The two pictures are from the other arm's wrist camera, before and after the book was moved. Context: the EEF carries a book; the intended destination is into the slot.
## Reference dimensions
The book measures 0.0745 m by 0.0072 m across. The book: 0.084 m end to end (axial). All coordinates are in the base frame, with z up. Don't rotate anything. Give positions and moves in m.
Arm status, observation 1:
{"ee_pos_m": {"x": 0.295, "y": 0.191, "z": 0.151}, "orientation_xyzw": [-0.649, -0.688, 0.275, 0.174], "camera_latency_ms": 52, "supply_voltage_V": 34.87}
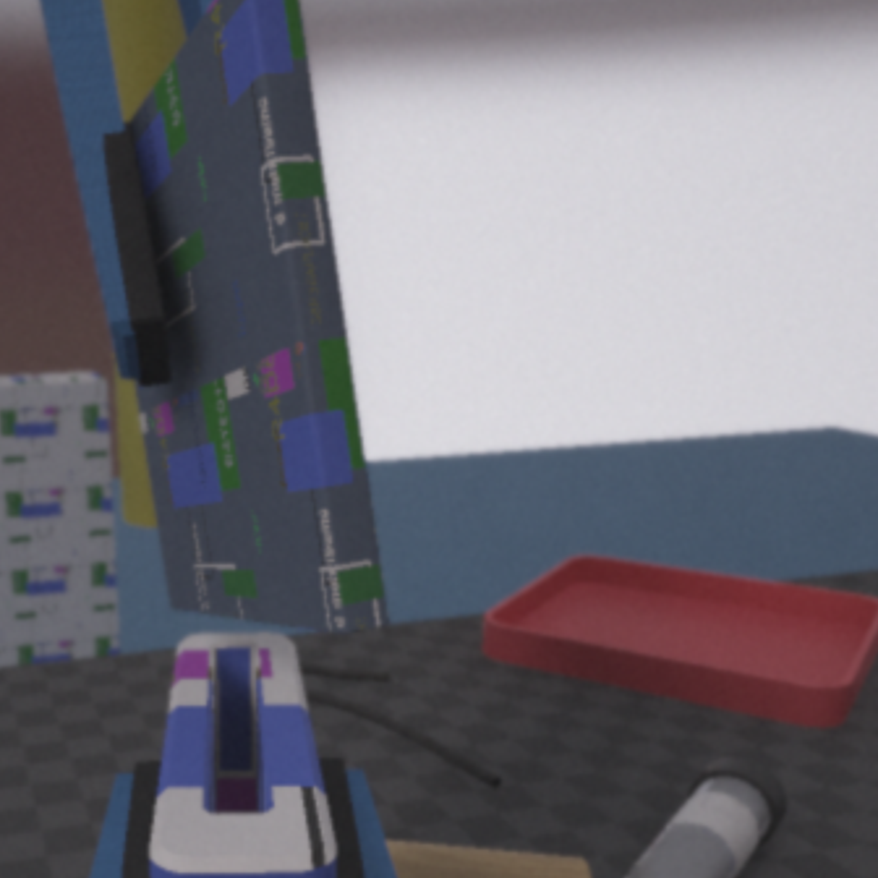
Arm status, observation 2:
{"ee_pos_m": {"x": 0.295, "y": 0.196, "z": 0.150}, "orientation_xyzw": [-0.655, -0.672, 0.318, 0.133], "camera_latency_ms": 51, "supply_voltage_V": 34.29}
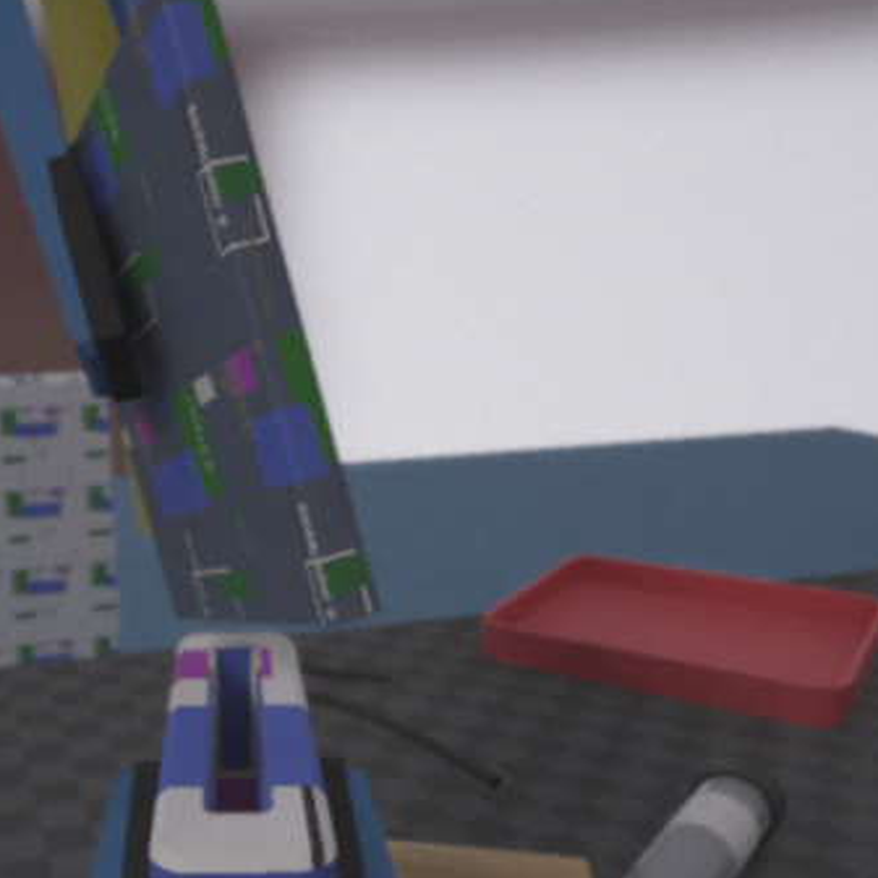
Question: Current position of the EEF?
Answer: {"x": 0.295, "y": 0.196, "z": 0.150}
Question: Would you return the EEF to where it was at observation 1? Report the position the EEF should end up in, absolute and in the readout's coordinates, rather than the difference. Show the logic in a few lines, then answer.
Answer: Now at {"x": 0.295, "y": 0.196, "z": 0.150}
Move by {"x": 0.000, "y": -0.005, "z": 0.001}
x: 0.295 + 0.000 = 0.295
y: 0.196 - 0.005 = 0.191
z: 0.150 + 0.001 = 0.151
Answer: {"x": 0.295, "y": 0.191, "z": 0.151}
